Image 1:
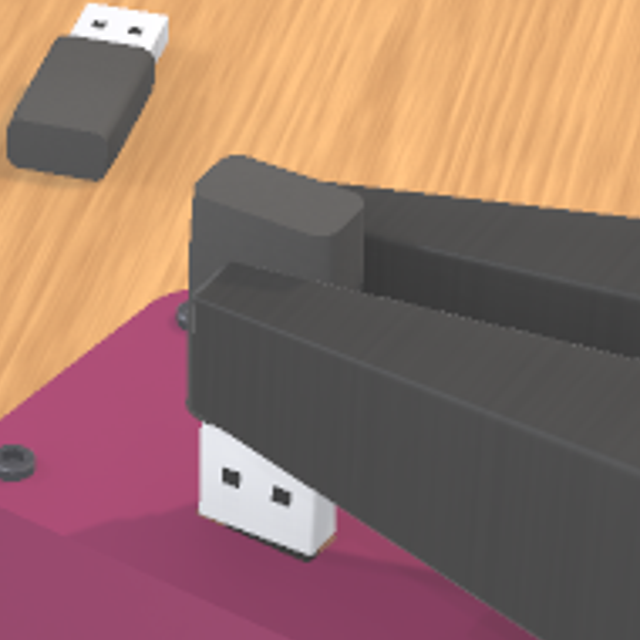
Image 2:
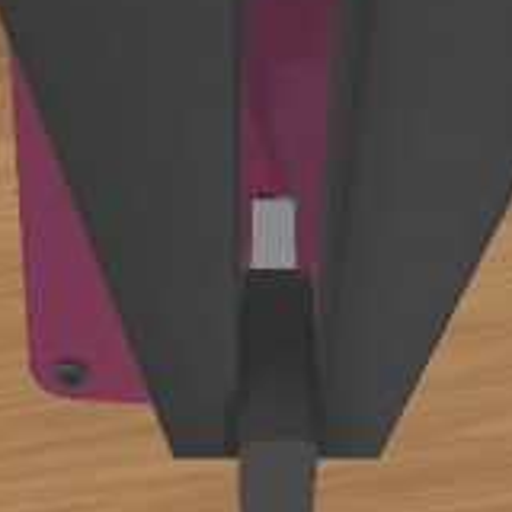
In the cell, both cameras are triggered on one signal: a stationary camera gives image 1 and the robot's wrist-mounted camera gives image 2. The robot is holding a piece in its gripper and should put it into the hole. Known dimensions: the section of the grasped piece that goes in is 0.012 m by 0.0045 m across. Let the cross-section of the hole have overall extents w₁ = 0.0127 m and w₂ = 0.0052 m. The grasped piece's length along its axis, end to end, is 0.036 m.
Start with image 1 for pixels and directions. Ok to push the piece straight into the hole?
No. Turn the piece 4.0° clockwise, as seen from its tail end. Then slide it straight in.
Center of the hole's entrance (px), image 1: (265, 524)
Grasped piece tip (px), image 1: (266, 523)
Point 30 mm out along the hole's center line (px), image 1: (281, 251)
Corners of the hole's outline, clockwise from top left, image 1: (193, 512), (224, 486), (338, 536), (307, 564)
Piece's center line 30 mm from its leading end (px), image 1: (276, 252)
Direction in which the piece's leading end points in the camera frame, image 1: [-0.03, 0.77, 0.64]
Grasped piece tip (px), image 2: (271, 239)
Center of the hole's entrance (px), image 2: (271, 239)
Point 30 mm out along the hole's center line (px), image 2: (270, 438)
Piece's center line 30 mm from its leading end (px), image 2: (276, 441)
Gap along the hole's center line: 0.2 mm
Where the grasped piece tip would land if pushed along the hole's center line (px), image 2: (271, 238)
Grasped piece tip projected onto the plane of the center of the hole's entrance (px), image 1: (266, 525)
